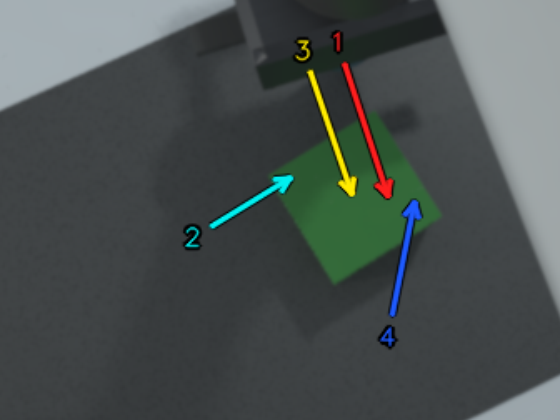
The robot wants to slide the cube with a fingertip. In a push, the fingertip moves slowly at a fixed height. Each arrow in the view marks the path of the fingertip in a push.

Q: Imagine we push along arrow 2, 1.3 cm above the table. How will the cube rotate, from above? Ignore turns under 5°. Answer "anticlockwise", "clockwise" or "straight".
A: clockwise
